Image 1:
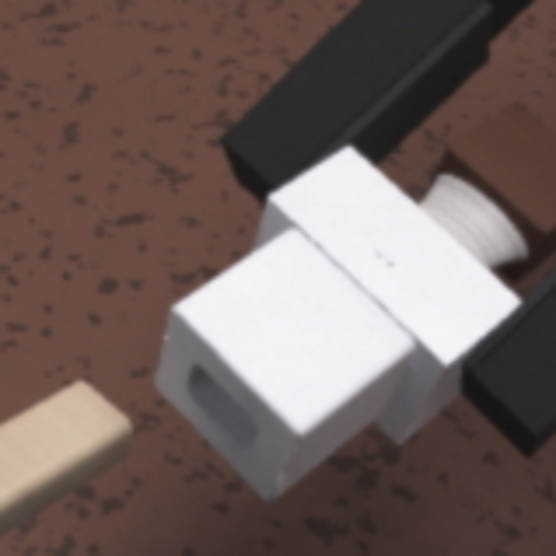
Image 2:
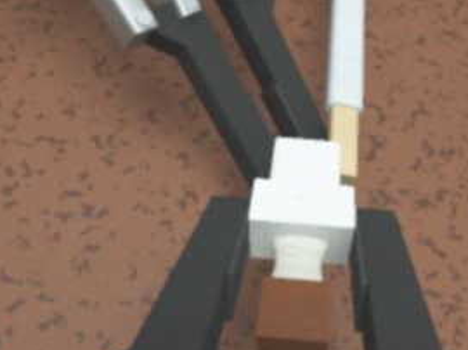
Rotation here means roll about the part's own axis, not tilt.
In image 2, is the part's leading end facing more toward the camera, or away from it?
away

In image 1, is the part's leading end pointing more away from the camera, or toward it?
toward
